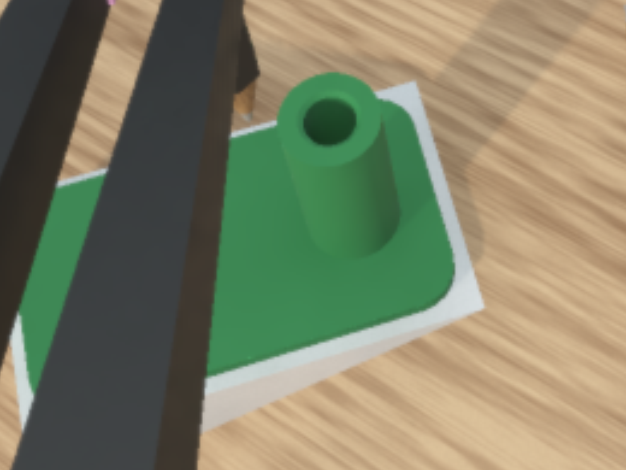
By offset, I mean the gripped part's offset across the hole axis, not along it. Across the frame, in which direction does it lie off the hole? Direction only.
left
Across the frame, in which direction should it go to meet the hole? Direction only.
right
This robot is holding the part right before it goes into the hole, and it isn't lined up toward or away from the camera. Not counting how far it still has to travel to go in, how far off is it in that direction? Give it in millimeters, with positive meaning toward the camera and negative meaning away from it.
+8.1 mm
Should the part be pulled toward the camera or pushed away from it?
pushed
